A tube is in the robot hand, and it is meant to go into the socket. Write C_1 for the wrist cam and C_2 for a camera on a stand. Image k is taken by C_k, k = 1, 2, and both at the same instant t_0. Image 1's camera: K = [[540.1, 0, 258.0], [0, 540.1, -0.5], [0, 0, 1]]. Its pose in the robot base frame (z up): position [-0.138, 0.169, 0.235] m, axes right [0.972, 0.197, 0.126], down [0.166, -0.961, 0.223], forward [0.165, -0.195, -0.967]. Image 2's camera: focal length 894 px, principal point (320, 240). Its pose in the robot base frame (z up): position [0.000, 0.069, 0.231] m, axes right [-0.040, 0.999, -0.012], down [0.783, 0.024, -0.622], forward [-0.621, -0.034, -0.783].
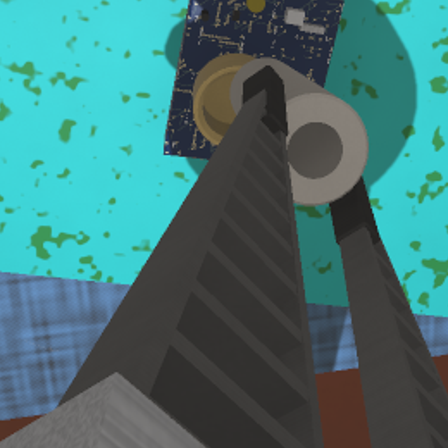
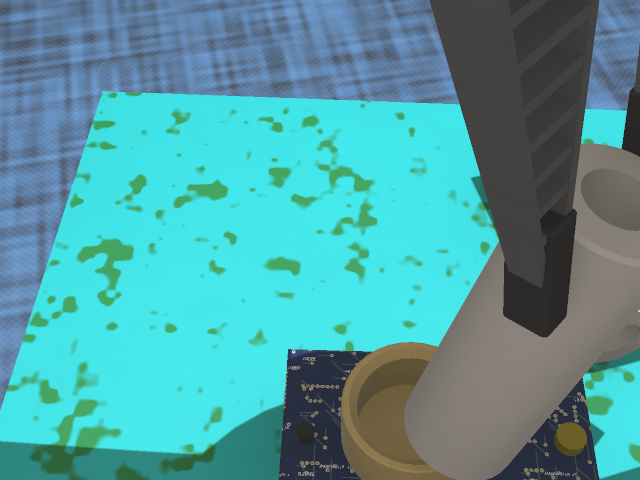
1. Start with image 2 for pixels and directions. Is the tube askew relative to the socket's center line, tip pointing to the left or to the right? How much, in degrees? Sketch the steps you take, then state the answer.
Tip at (460, 426)
50 mm back along its center line: (547, 302)
If it were straight, that would be at (490, 303)
The difference has a component of 56.8 px to the right
At about 5.45 px/mm, that's 56.8 / 5.45 = 10.4 mm
Its tail end leans asin(10.4 / 50) = 12° that way, so its tip points to the left
Answer: Left, 12 deg
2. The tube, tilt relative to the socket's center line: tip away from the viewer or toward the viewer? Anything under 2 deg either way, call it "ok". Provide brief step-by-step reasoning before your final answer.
Tip at (460, 426)
50 mm back along its center line: (547, 302)
If it were straight, that would be at (490, 303)
The difference has a component of 16.2 px away from the viewer
At about 4.32 px/mm, that's 16.2 / 4.32 = 3.7 mm
Its tail end leans asin(3.7 / 50) = 4° that way, so its tip points toward the viewer
Answer: Toward
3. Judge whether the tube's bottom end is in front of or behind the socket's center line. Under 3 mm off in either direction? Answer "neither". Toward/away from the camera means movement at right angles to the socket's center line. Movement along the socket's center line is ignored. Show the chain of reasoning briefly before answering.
Image 2: tip at (460, 426), socket at (414, 403)
Image 1: tip at (264, 92), socket at (238, 108)
Let g be the gap along the axis, d the offset away from image 2's camera, and s the offset to the right in image 2
s ≈ 11.5 mm
In image 2 it looks -3.4 mm out along the axis: 0.48 g + 0.88 d - 0.05 s = -3.4
In image 1 it looks -3.6 mm out along the axis: 0.42 g - 0.51 d - 0.75 s = -3.6
Solving: g = 4.9 mm, d = -5.9 mm
Answer: In front
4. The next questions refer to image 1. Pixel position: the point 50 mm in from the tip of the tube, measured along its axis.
(290, 122)
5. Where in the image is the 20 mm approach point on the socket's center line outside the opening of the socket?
(243, 132)
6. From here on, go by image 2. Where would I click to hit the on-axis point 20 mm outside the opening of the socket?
(420, 360)
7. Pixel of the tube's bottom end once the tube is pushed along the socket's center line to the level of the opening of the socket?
(458, 435)
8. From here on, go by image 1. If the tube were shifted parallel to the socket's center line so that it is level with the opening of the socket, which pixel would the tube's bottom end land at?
(263, 88)
